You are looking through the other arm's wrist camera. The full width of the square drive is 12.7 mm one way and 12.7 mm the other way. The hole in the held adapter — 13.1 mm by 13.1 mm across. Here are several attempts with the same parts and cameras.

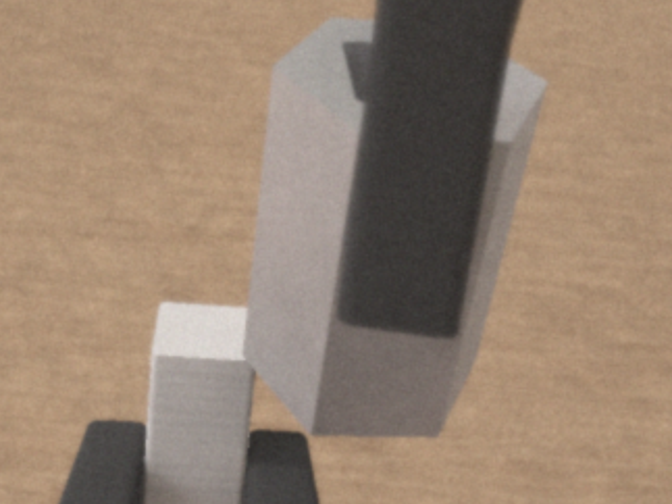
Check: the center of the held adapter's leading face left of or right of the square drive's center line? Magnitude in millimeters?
19 mm right
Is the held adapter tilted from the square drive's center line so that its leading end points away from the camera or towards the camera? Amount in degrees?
11° away
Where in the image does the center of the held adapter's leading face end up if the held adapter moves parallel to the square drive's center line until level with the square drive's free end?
[357, 378]

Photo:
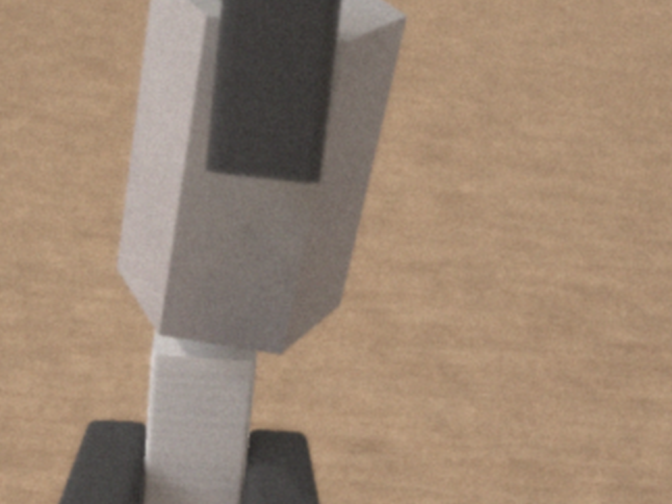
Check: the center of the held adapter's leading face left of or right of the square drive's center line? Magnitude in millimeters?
2 mm right
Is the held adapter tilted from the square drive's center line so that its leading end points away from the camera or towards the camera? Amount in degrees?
4° away
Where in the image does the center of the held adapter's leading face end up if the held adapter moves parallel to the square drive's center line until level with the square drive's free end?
[225, 331]

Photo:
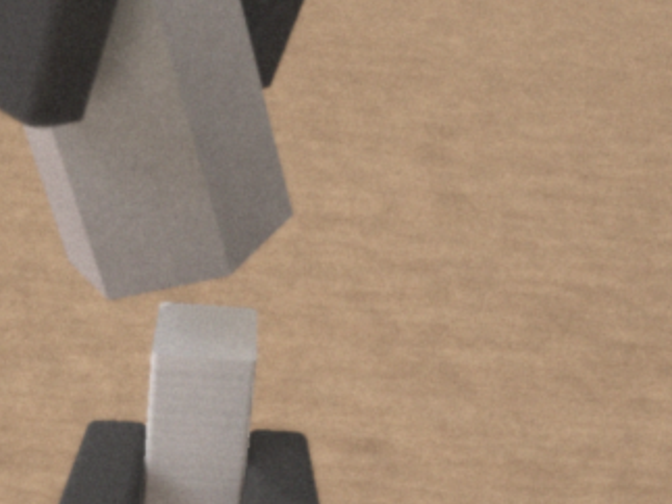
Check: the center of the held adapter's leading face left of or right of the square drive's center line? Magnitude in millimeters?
4 mm left
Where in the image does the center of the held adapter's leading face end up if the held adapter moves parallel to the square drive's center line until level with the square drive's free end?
[174, 329]

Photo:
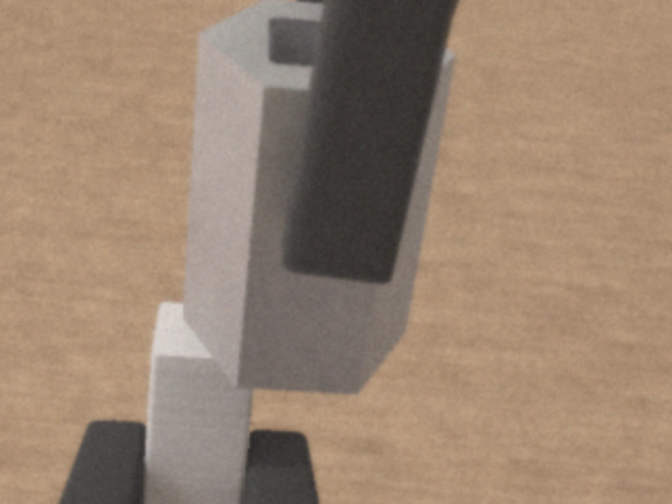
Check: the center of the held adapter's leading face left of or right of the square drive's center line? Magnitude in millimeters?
11 mm right
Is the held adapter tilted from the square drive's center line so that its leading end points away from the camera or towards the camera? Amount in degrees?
8° away
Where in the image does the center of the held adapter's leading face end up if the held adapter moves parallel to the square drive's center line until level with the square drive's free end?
[293, 339]

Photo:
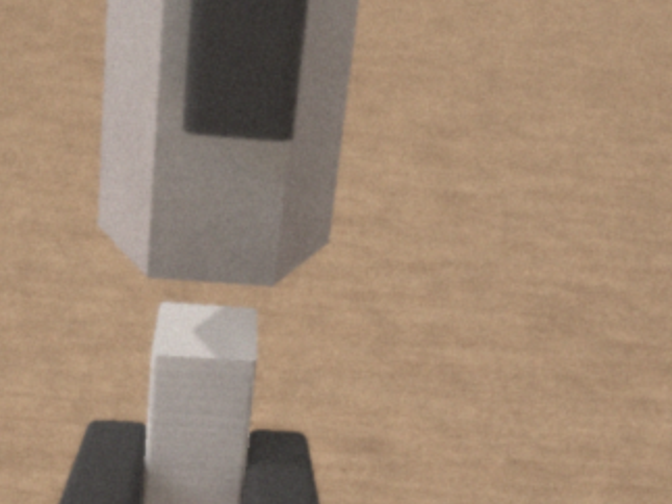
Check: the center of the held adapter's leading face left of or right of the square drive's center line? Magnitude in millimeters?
0 mm
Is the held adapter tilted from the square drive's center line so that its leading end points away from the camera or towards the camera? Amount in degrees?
0°
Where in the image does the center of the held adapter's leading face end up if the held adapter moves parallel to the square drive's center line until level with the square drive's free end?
[206, 330]

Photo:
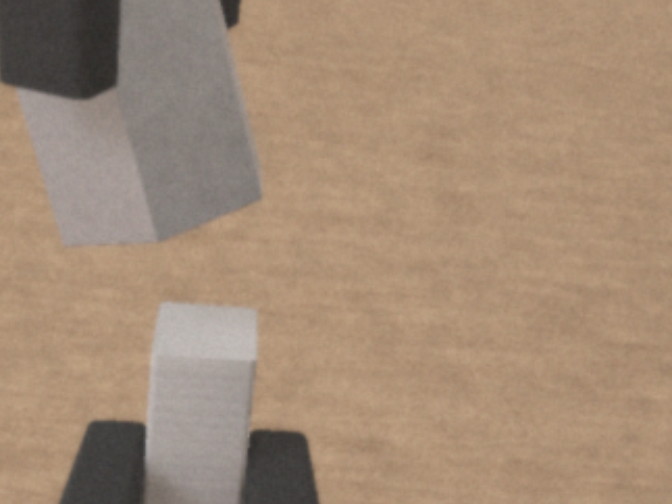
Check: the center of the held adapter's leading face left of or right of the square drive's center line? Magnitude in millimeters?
6 mm left
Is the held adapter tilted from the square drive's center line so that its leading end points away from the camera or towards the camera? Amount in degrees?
8° towards
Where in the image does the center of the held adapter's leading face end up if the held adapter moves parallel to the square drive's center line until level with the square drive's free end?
[161, 306]

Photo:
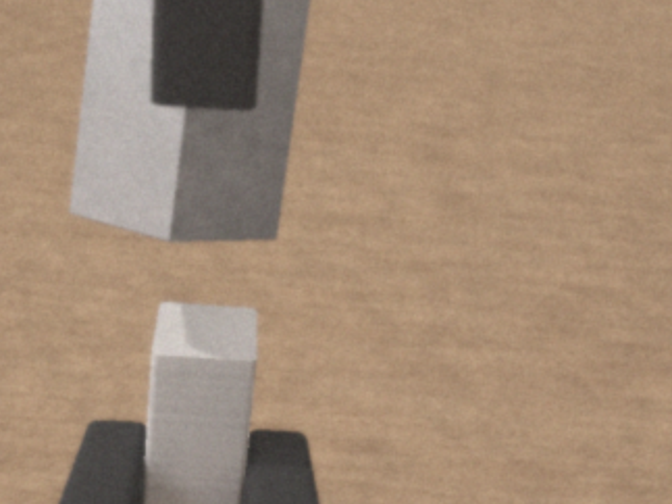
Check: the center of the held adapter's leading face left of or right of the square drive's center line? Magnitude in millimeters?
5 mm left
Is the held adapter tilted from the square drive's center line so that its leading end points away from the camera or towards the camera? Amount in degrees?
11° towards
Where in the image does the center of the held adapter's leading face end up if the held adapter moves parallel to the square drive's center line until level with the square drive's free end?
[171, 315]

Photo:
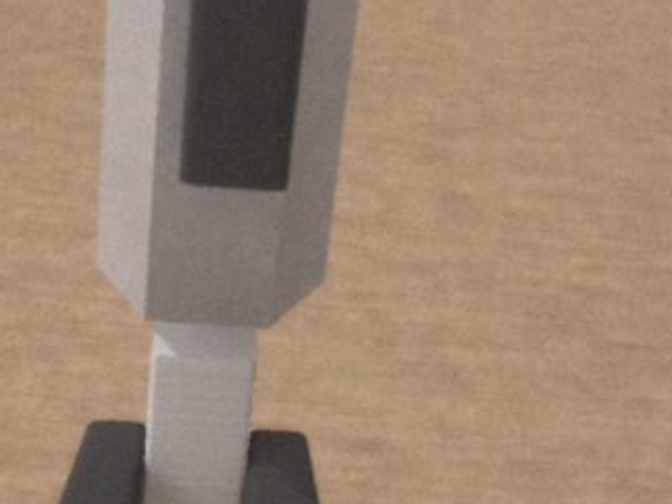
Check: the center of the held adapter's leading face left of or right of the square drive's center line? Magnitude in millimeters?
0 mm
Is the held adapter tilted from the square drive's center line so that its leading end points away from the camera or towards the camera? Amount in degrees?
0°
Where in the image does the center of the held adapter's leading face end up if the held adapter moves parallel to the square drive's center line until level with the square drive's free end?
[206, 330]
